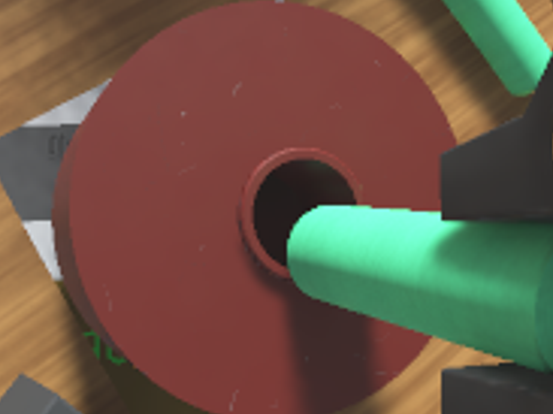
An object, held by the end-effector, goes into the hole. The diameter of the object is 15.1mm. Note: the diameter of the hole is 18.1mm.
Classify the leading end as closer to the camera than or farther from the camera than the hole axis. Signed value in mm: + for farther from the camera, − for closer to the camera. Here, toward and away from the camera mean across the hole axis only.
2.8

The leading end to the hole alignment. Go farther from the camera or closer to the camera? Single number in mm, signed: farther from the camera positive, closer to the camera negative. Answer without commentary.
-2.8

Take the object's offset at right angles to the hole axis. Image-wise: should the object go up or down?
Up

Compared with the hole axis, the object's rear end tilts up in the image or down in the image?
down

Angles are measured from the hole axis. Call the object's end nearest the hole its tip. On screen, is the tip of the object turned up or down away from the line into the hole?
up

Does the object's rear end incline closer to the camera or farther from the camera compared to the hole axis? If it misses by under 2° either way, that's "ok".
farther

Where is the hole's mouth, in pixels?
[306, 215]

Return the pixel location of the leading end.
[327, 252]

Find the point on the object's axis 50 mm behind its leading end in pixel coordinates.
[526, 292]

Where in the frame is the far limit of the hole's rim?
[358, 212]

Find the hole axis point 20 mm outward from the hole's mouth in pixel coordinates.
[360, 208]

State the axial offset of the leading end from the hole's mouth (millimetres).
0.7 mm

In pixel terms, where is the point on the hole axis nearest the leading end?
[308, 214]

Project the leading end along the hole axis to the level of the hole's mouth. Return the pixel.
[325, 252]

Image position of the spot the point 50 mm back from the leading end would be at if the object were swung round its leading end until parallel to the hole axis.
[510, 250]

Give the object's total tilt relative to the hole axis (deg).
6°
